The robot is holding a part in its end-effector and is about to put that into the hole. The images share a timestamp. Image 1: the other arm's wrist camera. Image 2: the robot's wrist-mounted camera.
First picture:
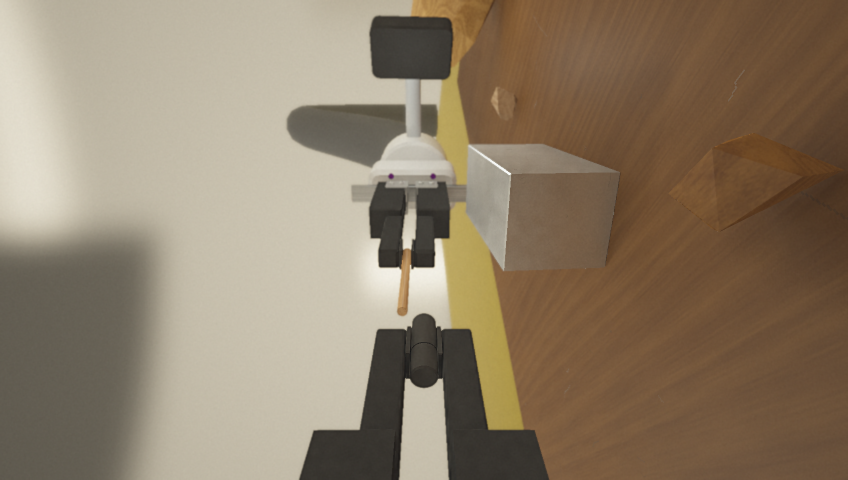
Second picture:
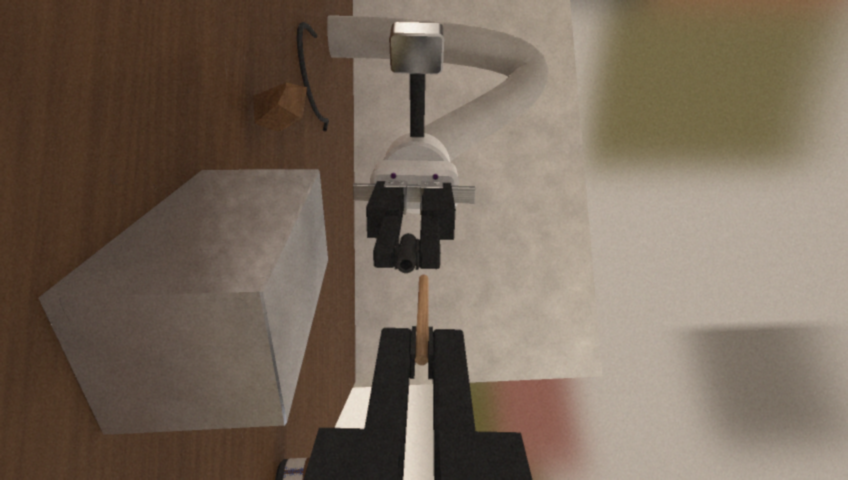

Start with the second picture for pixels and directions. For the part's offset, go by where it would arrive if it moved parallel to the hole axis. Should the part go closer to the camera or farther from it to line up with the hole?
Closer
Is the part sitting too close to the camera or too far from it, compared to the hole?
Too far
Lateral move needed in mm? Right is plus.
-9.7 mm
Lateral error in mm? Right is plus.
9.7 mm
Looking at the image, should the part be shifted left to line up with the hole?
Yes
